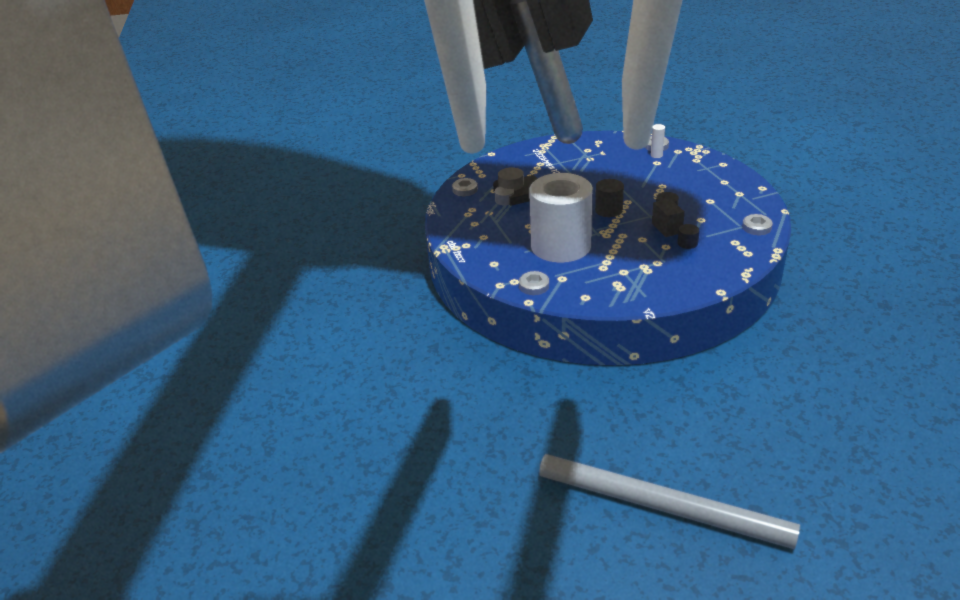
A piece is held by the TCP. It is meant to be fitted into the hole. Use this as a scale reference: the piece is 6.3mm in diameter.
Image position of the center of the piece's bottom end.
[572, 141]
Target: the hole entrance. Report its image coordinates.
[560, 187]
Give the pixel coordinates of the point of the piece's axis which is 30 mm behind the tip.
[528, 8]
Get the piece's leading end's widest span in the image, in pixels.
13 px
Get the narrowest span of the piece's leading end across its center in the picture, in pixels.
5 px
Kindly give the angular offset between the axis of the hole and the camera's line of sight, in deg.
61 degrees
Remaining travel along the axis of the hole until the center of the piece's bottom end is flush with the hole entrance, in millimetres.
10 mm
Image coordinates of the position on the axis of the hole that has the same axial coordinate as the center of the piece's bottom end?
[560, 146]
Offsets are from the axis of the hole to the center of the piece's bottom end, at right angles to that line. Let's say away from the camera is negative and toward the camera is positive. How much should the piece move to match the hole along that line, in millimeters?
+2 mm
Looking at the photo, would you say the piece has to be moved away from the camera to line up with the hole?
No
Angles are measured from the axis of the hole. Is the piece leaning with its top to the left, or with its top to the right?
Top to the left
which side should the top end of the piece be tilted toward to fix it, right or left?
right
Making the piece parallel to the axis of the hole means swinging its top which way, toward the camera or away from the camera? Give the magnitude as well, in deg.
Toward, 2 degrees
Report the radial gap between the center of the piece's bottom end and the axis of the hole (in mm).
3 mm
